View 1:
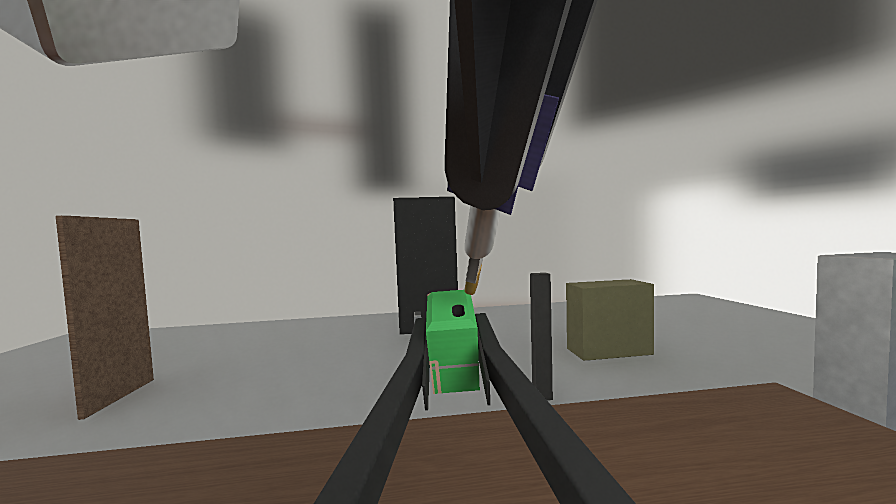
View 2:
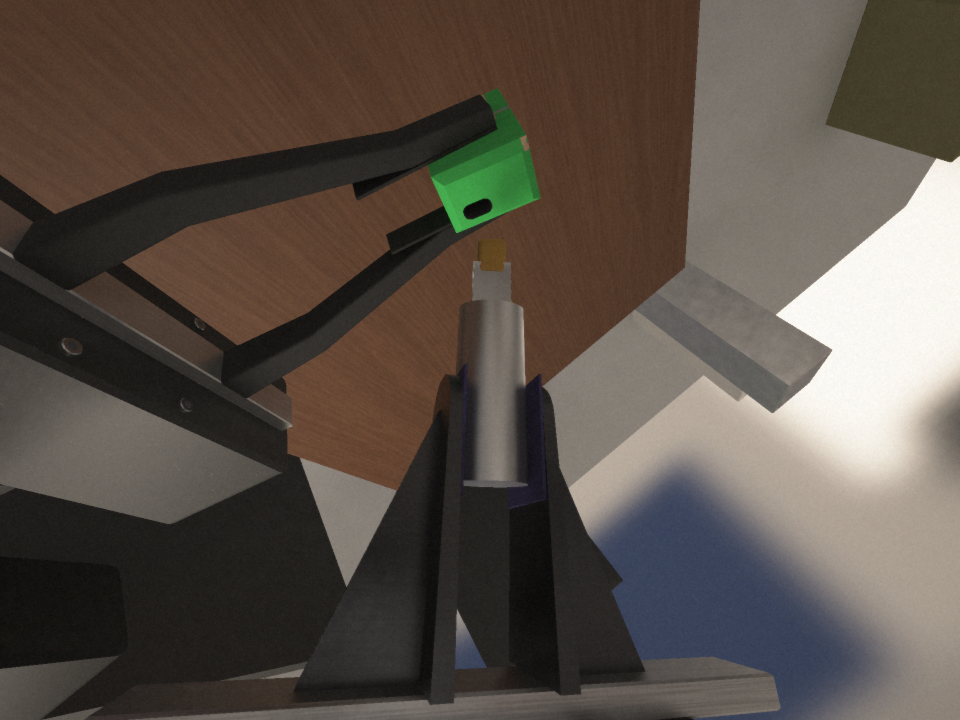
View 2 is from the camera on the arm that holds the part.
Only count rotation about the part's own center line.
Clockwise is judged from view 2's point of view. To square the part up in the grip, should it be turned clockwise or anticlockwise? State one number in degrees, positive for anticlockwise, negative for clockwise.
-14
